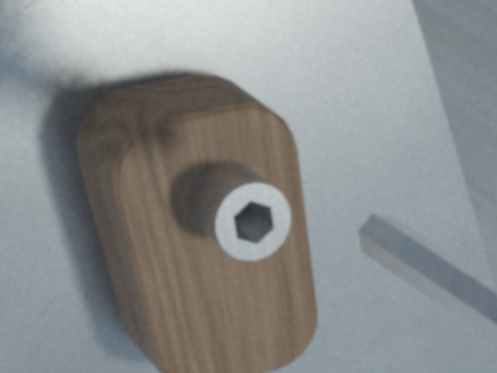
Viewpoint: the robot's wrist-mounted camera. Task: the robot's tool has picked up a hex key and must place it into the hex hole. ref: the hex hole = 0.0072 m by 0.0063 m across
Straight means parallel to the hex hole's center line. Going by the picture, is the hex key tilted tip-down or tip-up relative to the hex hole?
tip-down
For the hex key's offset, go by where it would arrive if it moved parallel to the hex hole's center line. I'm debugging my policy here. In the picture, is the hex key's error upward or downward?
Upward
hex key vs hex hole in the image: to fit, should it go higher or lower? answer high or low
low
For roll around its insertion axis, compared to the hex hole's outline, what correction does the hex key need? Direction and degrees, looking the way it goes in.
Clockwise 7°
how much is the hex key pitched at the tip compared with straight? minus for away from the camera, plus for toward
+2°
